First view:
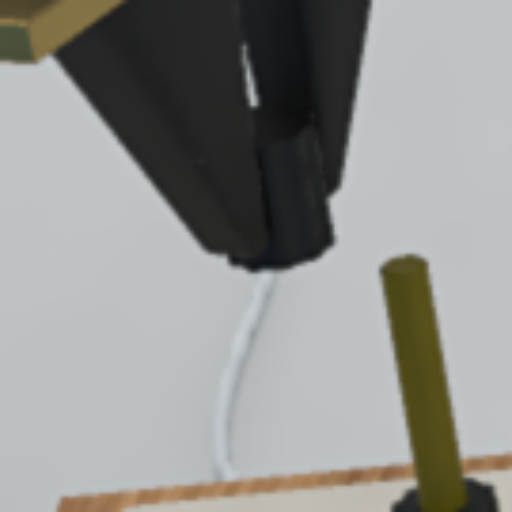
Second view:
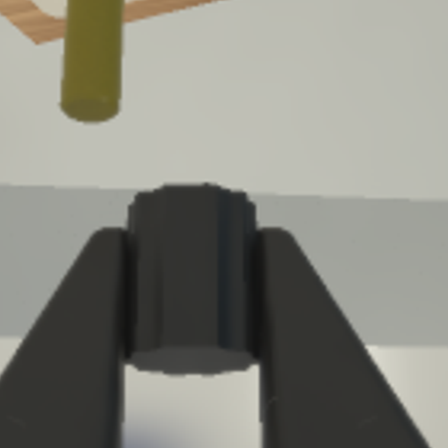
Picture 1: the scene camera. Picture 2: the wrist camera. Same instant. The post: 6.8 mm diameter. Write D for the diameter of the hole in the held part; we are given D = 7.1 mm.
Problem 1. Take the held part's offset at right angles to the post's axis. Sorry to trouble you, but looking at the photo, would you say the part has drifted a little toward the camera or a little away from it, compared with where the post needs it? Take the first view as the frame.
toward

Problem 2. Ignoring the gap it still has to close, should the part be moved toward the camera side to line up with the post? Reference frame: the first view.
No

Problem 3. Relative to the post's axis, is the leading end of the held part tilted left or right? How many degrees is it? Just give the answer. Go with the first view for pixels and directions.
0°

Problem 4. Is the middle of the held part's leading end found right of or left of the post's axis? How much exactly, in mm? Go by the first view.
Left, 16.1 mm

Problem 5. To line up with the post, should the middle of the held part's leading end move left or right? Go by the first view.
Right

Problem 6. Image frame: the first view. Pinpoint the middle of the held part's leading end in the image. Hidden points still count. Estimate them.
x=280, y=248

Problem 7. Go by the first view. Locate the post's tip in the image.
x=403, y=264

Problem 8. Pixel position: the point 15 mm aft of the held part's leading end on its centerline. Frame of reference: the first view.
x=263, y=149

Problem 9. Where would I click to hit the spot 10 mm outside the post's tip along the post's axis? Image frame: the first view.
x=391, y=199

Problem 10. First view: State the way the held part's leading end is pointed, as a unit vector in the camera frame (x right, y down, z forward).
[0.11, 0.92, 0.36]

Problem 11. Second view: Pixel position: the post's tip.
x=89, y=111

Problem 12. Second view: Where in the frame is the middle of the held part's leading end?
x=191, y=206

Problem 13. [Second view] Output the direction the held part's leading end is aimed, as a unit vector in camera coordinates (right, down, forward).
[0.00, -0.90, 0.43]

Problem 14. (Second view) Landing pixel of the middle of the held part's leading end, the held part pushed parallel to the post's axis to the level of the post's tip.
x=191, y=154

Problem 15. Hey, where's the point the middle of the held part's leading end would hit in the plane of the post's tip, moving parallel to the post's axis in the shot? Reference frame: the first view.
x=289, y=292
